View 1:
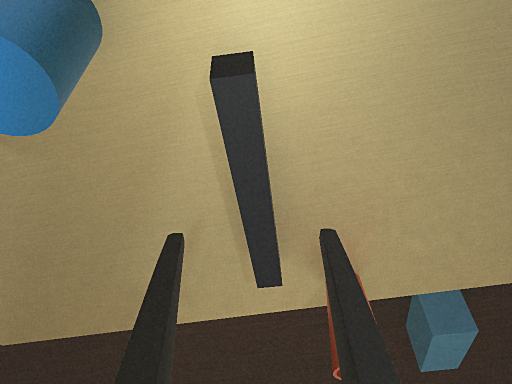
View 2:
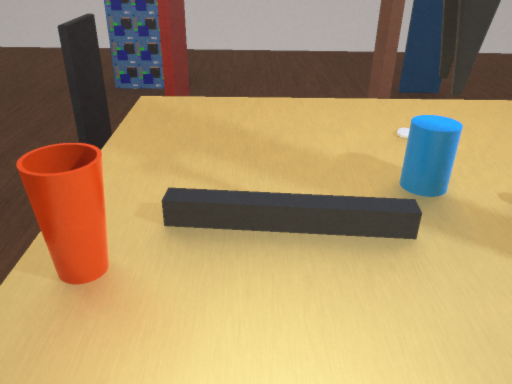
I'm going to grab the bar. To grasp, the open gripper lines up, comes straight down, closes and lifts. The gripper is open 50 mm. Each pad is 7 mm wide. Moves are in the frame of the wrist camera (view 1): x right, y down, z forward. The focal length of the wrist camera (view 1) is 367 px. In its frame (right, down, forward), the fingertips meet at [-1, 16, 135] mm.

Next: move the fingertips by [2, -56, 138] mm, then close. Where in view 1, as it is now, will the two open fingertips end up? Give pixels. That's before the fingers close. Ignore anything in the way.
[222, 139] and [289, 137]

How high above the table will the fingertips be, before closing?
14 mm

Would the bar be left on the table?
No
